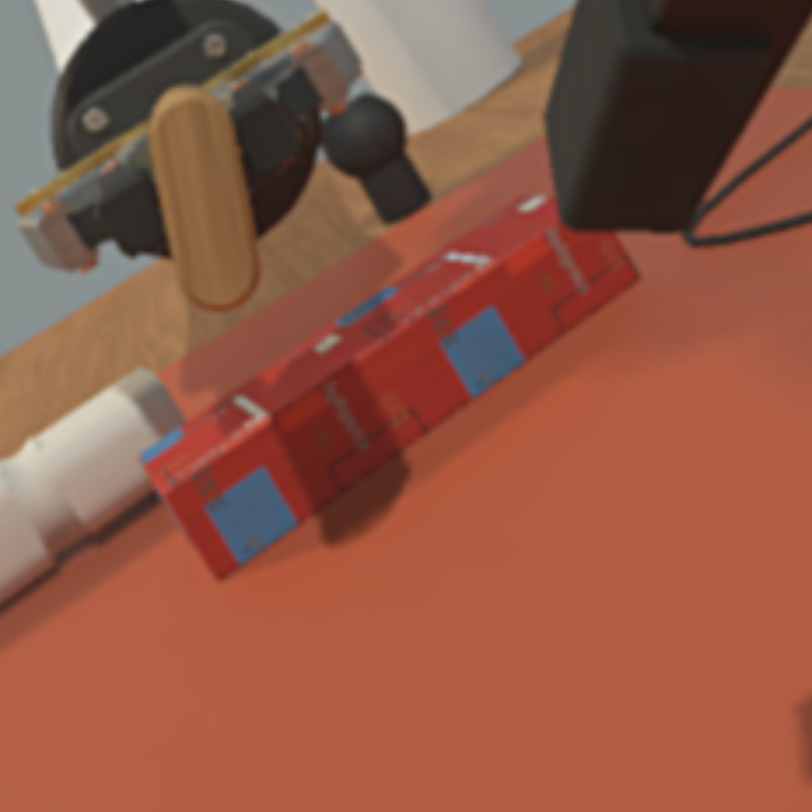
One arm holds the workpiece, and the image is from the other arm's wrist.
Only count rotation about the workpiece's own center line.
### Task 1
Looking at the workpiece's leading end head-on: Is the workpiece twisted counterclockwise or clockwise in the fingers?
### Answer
clockwise

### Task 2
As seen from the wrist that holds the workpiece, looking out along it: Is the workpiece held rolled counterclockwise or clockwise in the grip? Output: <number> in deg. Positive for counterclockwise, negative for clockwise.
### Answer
+21

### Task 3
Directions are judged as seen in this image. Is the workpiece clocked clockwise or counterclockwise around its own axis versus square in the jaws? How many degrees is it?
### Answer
21° clockwise

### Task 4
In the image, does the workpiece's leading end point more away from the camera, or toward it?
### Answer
toward
